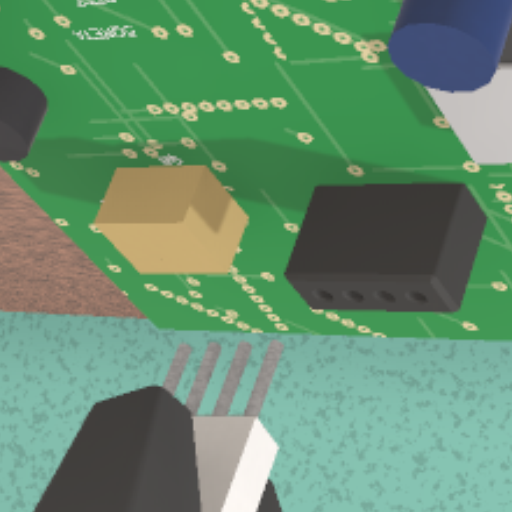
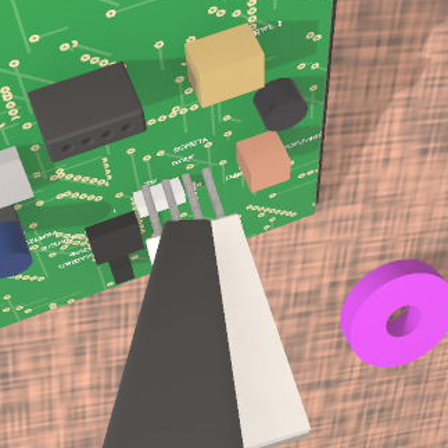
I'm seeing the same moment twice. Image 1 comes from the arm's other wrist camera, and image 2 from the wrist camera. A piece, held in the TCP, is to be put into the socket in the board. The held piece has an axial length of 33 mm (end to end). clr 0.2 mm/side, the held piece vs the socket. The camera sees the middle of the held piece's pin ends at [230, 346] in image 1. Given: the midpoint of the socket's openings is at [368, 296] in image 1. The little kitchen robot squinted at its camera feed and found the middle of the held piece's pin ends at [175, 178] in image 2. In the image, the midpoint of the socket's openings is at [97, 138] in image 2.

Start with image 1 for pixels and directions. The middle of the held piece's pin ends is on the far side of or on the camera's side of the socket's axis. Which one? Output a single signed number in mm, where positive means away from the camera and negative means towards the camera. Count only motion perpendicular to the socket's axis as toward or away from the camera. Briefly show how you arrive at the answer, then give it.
Image 1: tip at [230, 346], socket at [368, 296]
Image 2: tip at [175, 178], socket at [97, 138]
Let g be the gap along the axis, d the offset away from image 1's camera, and s the offset to the right in image 1
s ≈ -8.1 mm
In image 1 it looks 6.3 mm out along the axis: 0.89 g + 0.45 d + 0.02 s = 6.3
In image 2 it looks 7.9 mm out along the axis: 0.83 g - 0.43 d - 0.36 s = 7.9
Solving: g = 6.6 mm, d = 1.2 mm
So: +1.2

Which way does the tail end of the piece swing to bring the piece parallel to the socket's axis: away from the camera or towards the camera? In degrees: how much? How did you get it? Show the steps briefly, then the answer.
If it were straight, the piece would be seen about 66° from end-on
It's seen about 58° from end-on
Its tail end leans 66 - 58 = 8° towards the camera, so its tip points away from the camera
So: 8 degrees away

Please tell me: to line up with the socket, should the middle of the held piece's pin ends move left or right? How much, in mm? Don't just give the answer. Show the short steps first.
Tip at [230, 346], socket at [368, 296]
Gap along the axis ≈ 6.6 mm
Pushed straight in, it lands at [259, 267]
Its miss has a component of 113.1 px left
Scale that way ≈ 14.02 px/mm
Offset = 113.1 / 14.02 = 8.1 mm
So: 8.1 mm right

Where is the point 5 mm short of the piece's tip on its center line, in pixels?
[208, 403]

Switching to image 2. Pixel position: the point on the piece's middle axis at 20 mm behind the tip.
[224, 332]

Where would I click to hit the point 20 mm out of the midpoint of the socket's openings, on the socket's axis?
[152, 278]

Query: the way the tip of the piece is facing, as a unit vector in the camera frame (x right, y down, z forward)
[-0.28, -0.87, 0.41]

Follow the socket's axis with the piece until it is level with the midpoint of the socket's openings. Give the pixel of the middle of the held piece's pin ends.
[157, 136]

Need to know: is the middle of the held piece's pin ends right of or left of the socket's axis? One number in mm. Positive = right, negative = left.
+6.8

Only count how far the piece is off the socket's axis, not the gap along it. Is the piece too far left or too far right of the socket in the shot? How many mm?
Right, 6.8 mm

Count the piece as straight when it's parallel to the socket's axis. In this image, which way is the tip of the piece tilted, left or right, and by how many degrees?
Right, 5 degrees
